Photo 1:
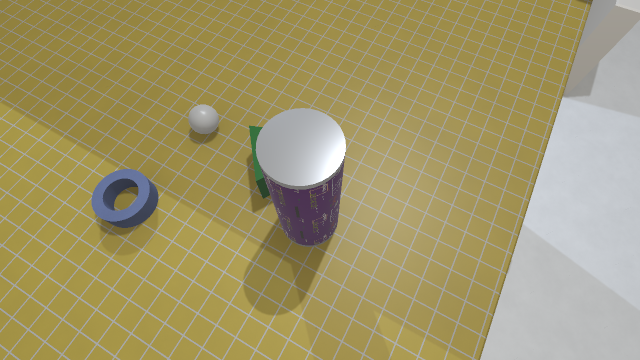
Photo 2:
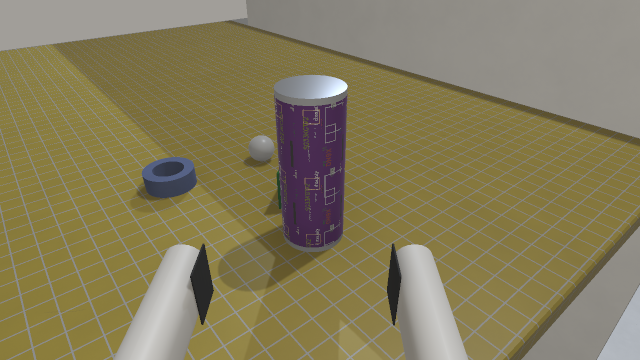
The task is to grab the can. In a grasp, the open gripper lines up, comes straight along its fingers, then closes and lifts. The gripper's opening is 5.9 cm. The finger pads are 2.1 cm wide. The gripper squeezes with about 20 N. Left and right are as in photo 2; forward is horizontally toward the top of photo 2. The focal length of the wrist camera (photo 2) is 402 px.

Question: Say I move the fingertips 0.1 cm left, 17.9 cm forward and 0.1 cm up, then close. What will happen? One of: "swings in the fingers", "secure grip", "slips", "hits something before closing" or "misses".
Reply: secure grip

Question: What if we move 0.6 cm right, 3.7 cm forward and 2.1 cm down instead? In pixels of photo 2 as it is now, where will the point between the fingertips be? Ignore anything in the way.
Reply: [317, 244]

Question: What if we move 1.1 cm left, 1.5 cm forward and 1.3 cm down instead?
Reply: [273, 265]
